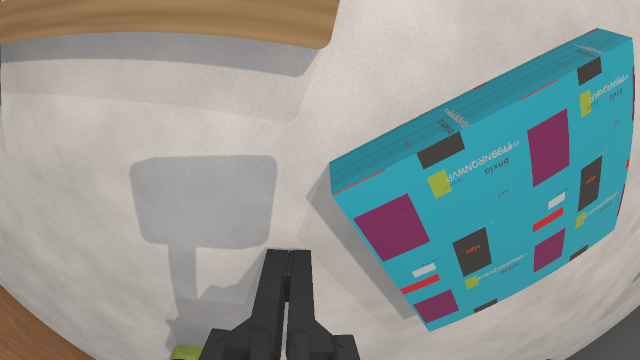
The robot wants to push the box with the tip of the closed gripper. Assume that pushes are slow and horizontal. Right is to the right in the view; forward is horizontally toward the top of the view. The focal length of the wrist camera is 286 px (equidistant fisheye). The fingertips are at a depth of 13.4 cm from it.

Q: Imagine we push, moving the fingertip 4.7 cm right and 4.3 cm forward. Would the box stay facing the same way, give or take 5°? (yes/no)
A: no

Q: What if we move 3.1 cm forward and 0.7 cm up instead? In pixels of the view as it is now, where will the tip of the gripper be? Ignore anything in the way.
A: (283, 228)
